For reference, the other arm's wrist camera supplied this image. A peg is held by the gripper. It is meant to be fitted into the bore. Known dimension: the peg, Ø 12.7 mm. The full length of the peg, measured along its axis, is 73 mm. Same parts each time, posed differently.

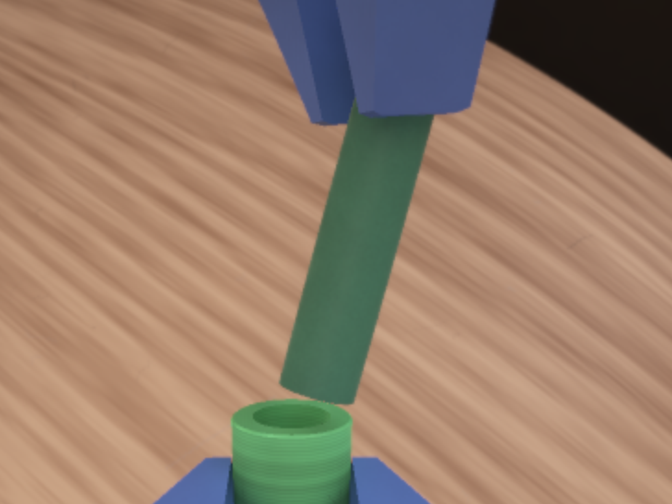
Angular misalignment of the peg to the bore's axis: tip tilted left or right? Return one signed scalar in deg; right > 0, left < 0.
-14

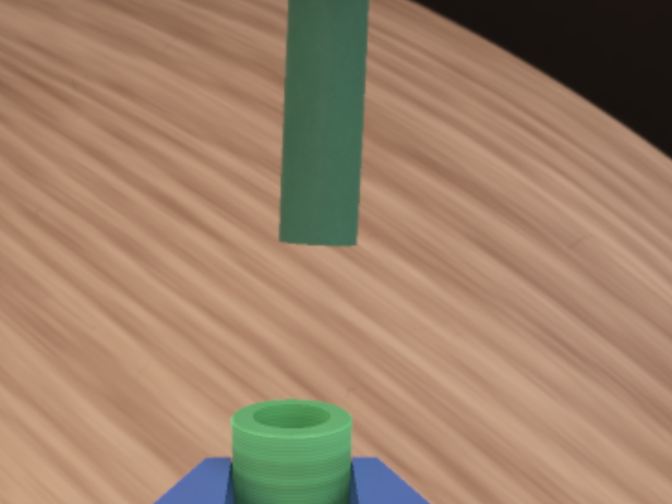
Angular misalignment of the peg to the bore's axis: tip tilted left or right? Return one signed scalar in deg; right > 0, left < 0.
-2

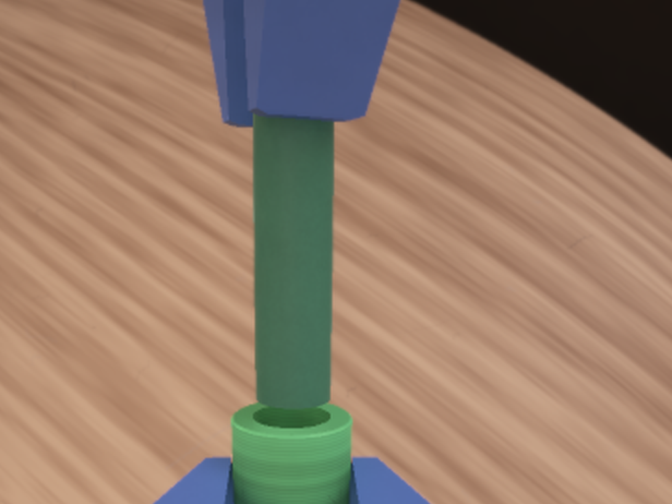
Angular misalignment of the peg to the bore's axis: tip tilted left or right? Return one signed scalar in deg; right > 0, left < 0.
0
